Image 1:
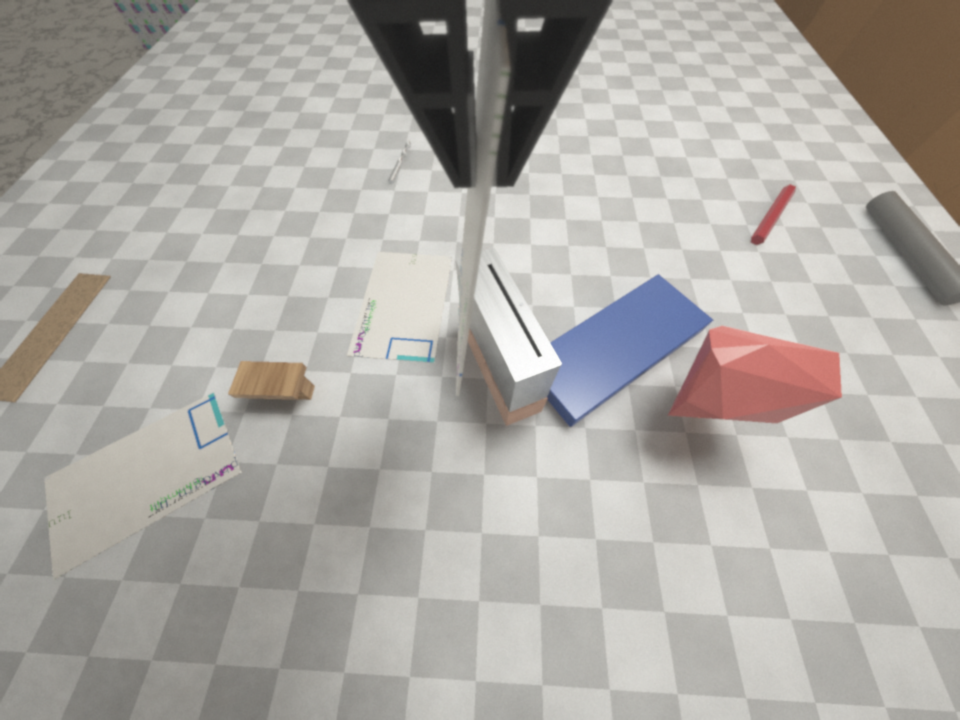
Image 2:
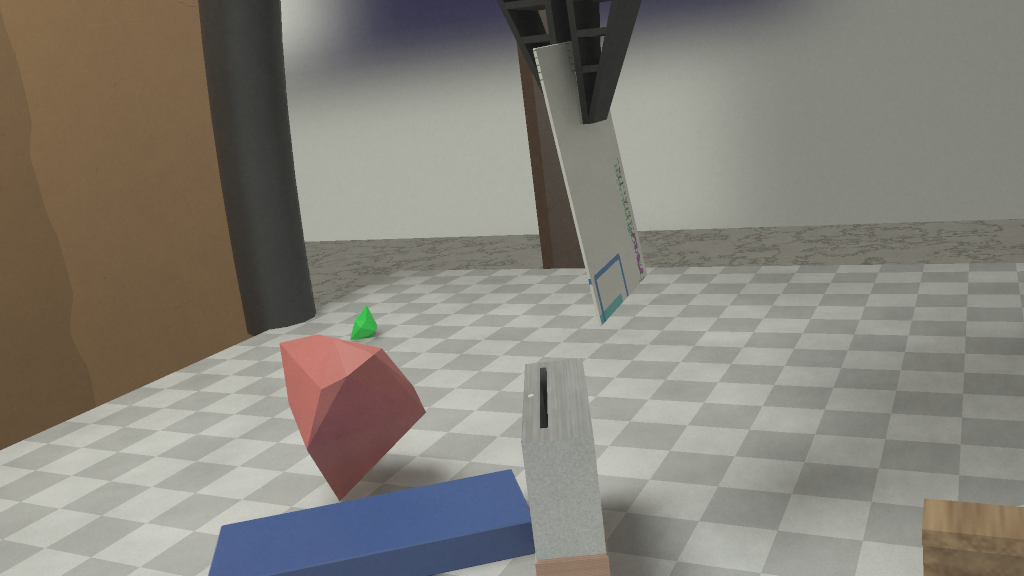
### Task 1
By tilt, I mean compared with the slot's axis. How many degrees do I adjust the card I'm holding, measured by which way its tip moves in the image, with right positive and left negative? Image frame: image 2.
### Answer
-7°

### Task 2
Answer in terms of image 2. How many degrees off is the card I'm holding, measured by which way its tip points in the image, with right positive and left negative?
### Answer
7°

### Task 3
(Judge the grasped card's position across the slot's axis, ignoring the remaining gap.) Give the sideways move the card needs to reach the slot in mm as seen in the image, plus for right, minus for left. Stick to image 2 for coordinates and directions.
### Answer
-30.3 mm

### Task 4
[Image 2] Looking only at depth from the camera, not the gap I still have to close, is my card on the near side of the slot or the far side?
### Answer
It's on the far side.

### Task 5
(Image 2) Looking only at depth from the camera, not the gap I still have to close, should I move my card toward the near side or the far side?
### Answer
Toward the near side.

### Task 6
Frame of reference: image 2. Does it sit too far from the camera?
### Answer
Yes.
